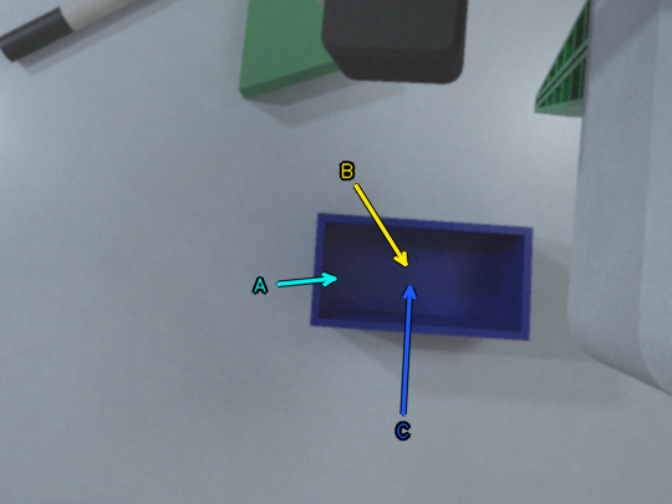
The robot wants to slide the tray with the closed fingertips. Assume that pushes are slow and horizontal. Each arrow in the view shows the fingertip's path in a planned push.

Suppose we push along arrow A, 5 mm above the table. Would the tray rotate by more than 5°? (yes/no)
no
